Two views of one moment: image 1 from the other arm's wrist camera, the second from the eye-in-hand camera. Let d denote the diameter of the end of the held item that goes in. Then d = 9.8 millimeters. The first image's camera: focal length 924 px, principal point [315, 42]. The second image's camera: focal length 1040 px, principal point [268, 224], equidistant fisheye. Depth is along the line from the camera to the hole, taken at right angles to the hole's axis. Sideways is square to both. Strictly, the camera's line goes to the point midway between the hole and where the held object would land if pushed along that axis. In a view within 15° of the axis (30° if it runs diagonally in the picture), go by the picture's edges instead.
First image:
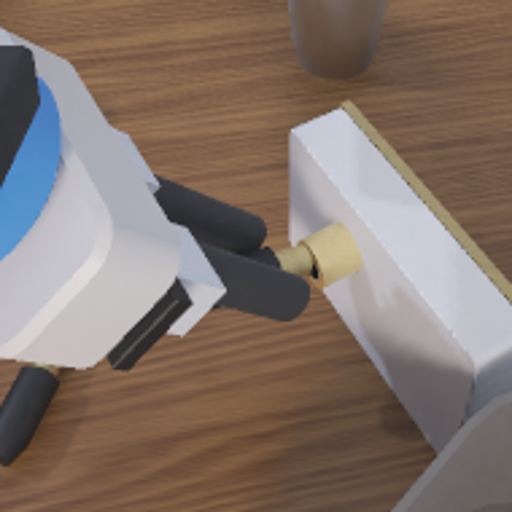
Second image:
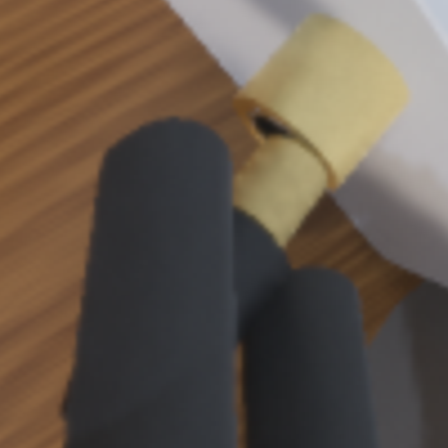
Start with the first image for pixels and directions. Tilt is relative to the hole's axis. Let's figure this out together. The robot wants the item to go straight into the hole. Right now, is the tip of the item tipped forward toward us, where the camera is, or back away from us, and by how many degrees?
Back away from us, 9 degrees.
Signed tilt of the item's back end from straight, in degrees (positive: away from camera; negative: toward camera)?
-9°
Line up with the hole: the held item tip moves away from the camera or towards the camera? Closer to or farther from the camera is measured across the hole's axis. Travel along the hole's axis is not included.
away
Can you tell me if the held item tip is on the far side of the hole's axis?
no
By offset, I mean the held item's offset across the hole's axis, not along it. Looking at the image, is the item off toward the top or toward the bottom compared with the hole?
It's off toward the top of the image.
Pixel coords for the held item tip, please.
[308, 258]
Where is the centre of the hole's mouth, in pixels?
[310, 264]
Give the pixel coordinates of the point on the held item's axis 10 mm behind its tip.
[281, 265]
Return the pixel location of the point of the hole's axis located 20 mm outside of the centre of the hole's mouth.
[258, 291]
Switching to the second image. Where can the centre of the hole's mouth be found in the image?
[285, 143]
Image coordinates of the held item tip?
[300, 156]
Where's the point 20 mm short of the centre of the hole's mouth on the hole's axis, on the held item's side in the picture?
[184, 259]
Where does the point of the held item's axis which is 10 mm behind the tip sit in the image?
[257, 214]
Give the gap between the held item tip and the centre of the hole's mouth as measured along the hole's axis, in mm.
0.9 mm
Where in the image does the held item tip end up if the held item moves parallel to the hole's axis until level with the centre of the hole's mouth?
[305, 150]
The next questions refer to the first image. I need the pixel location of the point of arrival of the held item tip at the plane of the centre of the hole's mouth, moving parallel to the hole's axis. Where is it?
[310, 257]
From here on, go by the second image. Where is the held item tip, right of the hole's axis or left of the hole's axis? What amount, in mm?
right, 2.6 mm
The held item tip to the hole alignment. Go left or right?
left
